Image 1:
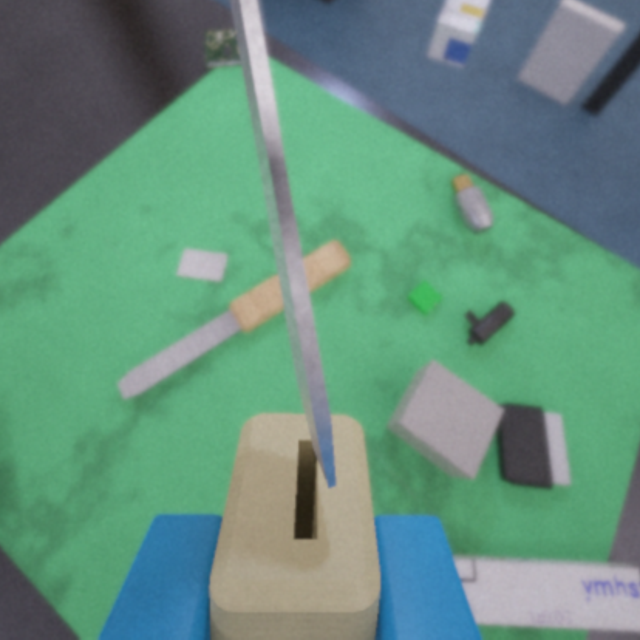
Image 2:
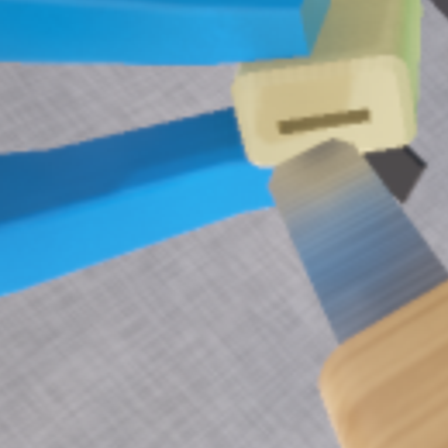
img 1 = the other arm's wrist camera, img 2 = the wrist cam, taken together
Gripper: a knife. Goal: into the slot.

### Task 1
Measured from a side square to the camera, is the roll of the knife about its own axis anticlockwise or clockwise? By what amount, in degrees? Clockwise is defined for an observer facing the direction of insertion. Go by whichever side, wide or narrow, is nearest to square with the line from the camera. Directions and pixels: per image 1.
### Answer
anticlockwise, 6°
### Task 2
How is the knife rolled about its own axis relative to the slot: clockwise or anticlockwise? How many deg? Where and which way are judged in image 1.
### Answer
anticlockwise, 13°
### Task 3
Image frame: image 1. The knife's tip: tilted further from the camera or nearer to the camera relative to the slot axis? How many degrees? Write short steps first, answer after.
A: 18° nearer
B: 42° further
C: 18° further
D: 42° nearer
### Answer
If it were straight, the knife would be seen about 43° from end-on
It's seen about 61° from end-on
Its rear end leans 61 - 43 = 18° further from the camera, so its tip points nearer to the camera
Final answer: A
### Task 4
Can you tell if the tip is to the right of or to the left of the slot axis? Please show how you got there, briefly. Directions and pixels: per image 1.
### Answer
Tip at (324, 465), slot at (306, 483)
Gap along the axis ≈ 5.8 mm
Pushed straight in, it lands at (321, 503)
Its miss has a component of 15.9 px to the right
Scale that way ≈ 7.91 px/mm
Offset = 15.9 / 7.91 = 2.0 mm
Final answer: right
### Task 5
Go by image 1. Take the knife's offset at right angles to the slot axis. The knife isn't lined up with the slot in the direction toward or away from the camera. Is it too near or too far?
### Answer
Too near
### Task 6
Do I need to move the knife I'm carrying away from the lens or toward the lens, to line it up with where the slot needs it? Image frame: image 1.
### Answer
I need to move it away from the lens.
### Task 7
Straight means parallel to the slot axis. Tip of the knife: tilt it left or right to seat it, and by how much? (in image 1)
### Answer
Left by 13°
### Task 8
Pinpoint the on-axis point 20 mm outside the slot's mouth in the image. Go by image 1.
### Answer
(313, 348)
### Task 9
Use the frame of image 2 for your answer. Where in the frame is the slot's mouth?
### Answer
(324, 121)
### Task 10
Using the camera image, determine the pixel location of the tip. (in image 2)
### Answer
(304, 153)
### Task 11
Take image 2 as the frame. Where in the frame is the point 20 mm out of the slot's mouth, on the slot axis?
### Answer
(311, 194)
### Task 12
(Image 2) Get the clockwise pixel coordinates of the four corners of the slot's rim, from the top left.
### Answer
(276, 121), (369, 108), (371, 121), (279, 135)
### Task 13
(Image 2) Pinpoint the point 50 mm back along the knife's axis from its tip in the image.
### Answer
(377, 277)
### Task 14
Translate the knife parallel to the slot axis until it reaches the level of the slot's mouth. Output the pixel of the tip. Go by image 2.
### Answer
(309, 133)
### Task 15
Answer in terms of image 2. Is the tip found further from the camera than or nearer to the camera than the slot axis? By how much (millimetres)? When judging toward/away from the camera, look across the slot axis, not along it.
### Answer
further, 2.6 mm
